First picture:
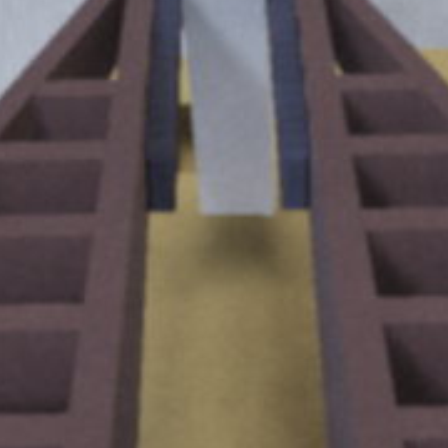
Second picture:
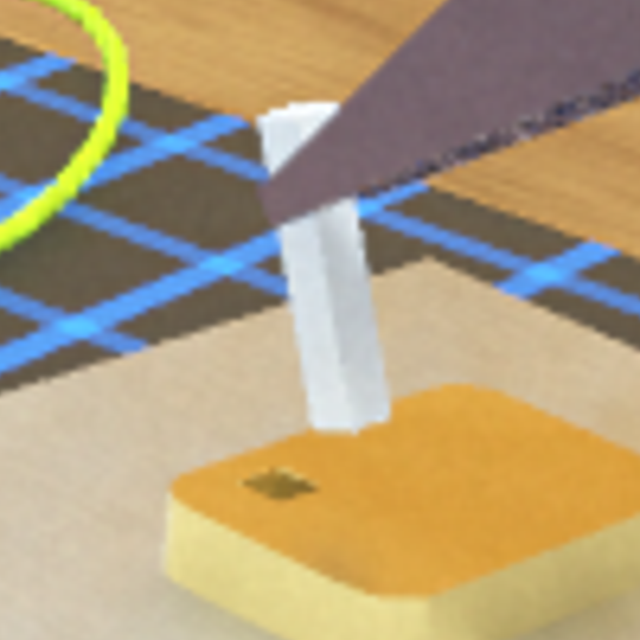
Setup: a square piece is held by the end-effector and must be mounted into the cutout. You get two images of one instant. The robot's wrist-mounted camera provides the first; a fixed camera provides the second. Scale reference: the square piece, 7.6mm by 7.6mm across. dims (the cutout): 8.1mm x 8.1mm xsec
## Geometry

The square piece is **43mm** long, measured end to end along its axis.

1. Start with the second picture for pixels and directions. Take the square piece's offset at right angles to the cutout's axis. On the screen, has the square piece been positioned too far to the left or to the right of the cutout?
It has been positioned too far to the right.
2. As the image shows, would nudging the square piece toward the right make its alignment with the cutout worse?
Yes
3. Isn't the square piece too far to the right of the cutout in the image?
Yes
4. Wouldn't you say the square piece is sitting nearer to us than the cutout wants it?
Yes
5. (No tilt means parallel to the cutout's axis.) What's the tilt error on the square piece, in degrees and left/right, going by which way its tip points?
16° right
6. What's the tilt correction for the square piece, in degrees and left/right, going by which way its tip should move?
16° left
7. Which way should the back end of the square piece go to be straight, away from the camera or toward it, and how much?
Toward the camera, 12 degrees.
